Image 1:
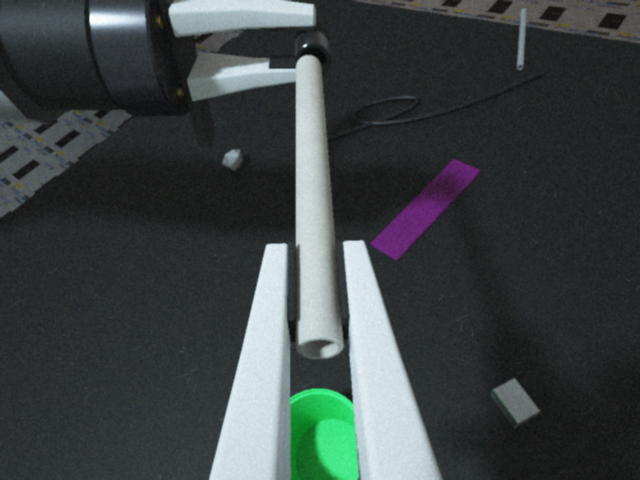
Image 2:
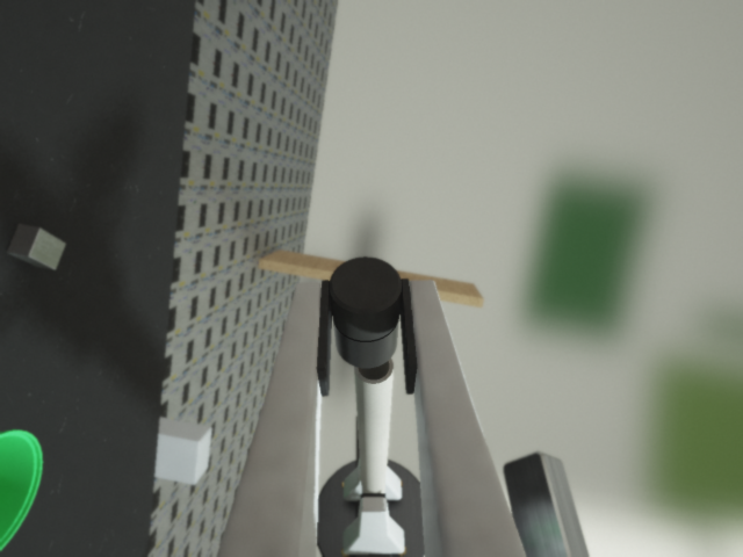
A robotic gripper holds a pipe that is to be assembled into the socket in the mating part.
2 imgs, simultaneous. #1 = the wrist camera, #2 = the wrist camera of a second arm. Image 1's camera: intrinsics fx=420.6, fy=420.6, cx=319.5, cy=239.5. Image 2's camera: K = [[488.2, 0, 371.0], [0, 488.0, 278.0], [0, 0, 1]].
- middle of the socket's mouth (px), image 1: (313,61)
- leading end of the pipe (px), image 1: (308,67)
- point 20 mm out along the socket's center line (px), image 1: (314,83)
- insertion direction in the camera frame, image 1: [-0.03, -0.75, 0.66]
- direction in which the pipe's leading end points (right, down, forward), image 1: [-0.04, -0.75, 0.66]
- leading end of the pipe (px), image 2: (373,365)
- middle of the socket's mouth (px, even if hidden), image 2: (366,341)
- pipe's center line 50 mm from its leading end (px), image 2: (373,433)
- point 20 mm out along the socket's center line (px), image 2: (367,376)
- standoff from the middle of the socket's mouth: 10 mm
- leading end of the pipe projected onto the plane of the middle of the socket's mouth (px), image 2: (373,348)
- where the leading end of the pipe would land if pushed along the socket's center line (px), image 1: (308,57)
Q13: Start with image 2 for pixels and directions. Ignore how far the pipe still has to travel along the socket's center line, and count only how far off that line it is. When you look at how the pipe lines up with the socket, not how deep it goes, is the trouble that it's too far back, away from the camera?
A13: No
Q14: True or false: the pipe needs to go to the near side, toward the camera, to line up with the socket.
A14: False
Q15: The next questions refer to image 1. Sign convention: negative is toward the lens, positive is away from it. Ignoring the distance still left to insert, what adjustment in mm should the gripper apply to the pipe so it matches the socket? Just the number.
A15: 2
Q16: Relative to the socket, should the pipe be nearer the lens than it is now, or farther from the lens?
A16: Farther
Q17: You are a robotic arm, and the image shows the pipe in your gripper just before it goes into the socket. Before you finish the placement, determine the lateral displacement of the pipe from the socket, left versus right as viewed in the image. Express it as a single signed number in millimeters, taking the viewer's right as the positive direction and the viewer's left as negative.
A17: -2 mm
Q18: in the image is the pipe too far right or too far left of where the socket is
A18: too far left
